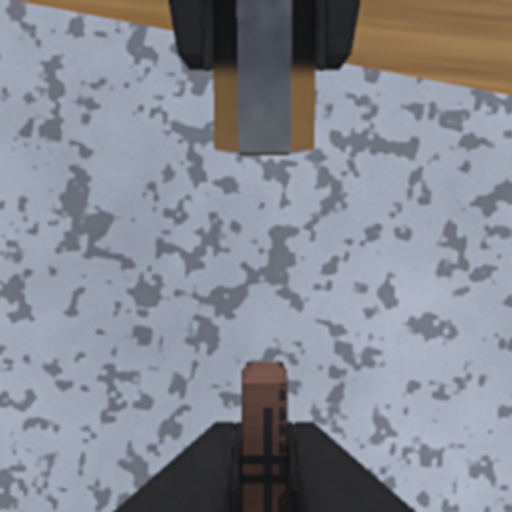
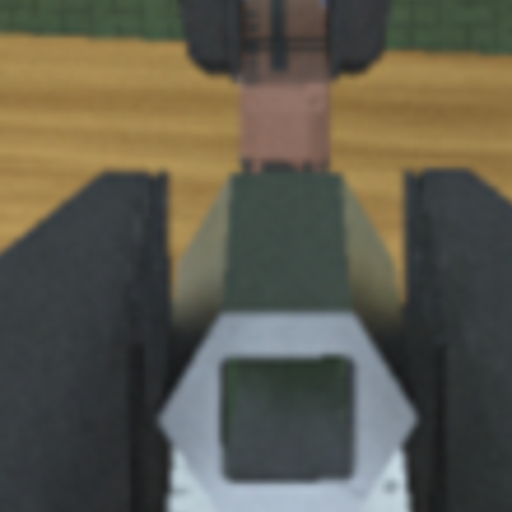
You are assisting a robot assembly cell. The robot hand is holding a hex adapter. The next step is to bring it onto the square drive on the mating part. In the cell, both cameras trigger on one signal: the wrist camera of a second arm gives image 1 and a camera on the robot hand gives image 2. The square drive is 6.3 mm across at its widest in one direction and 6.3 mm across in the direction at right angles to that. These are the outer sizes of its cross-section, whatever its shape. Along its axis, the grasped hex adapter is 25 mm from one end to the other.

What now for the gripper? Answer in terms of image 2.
It's lined up and straight, so slide it straight on.
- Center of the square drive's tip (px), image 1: (264, 365)
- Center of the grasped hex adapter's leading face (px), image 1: (264, 151)
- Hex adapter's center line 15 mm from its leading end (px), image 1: (264, 24)
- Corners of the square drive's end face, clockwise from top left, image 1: (245, 360), (282, 360), (283, 370), (245, 370)
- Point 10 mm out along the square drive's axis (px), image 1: (264, 293)
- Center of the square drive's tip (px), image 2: (285, 134)
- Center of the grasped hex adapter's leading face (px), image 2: (286, 260)
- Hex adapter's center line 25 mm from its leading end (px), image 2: (287, 415)
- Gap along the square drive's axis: 28.4 mm
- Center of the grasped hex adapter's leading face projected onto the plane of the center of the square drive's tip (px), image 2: (285, 134)
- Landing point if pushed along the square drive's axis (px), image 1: (264, 365)
